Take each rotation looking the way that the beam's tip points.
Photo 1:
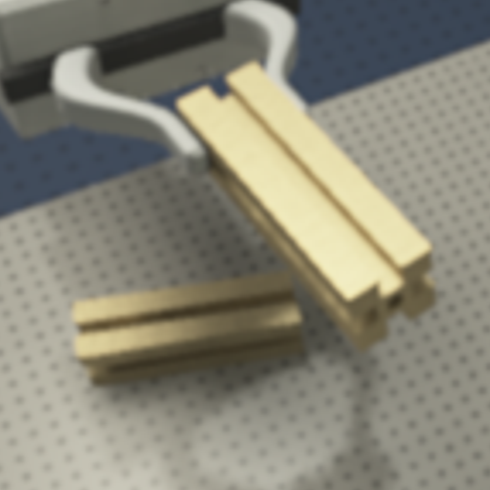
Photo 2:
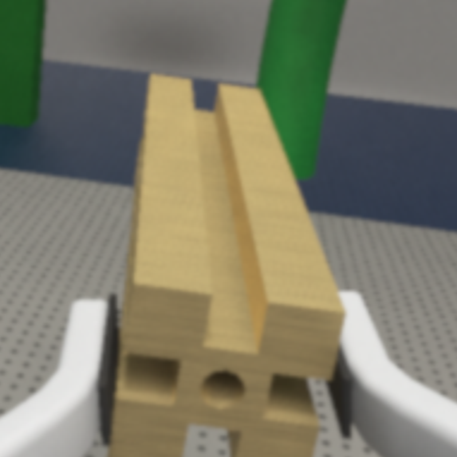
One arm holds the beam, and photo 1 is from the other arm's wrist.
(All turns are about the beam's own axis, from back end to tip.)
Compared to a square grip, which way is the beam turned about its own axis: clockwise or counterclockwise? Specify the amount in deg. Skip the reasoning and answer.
11° clockwise
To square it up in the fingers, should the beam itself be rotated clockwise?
No
